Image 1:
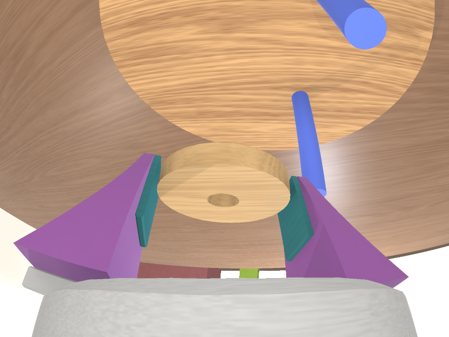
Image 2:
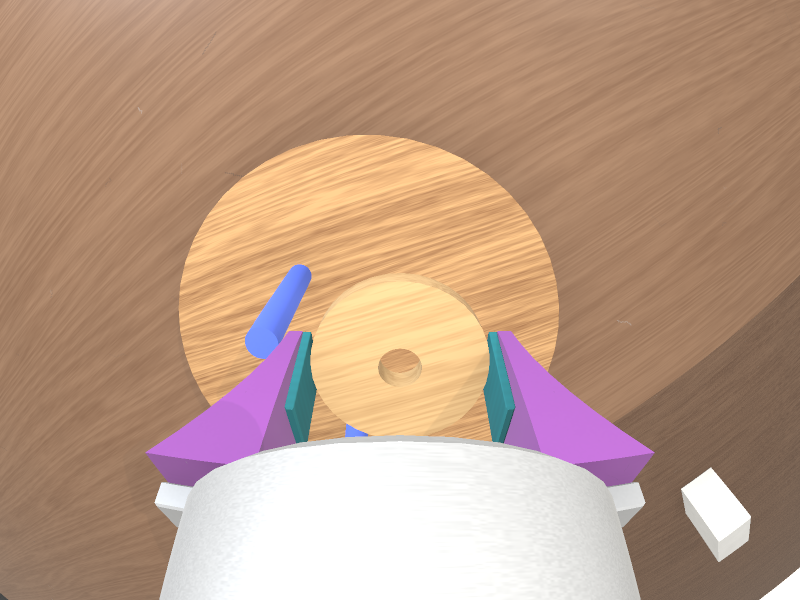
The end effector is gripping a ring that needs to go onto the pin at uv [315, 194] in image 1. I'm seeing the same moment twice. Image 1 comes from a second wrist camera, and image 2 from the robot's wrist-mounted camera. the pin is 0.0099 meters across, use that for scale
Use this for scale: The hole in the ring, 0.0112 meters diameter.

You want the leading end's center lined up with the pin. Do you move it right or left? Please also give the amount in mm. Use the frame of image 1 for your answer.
35.2 mm right
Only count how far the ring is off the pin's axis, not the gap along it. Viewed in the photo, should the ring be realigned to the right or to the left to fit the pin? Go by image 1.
Right
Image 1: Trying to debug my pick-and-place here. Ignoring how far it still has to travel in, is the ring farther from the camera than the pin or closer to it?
Closer
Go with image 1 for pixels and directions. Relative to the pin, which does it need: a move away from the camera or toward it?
away
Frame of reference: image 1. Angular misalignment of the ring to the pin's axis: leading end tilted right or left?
left
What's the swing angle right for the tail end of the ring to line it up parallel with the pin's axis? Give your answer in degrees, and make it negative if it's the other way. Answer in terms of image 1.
-2
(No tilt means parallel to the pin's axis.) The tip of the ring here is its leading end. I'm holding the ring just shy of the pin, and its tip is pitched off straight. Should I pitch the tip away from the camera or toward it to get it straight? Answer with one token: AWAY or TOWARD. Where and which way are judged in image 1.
AWAY
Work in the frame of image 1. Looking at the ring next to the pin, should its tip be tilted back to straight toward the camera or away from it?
Its tip should be tilted back away from the camera.
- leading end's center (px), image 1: (224,181)
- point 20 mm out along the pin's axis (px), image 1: (318,240)
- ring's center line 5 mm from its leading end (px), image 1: (223,194)
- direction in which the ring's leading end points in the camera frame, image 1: [0.06, -0.84, 0.53]
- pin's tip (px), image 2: (261,343)
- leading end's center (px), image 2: (400,354)
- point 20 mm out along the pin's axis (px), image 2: (241,380)
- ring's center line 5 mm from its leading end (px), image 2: (400,363)
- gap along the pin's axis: 2.9 mm
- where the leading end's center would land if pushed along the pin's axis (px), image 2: (399,349)
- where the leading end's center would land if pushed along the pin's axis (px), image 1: (225,175)
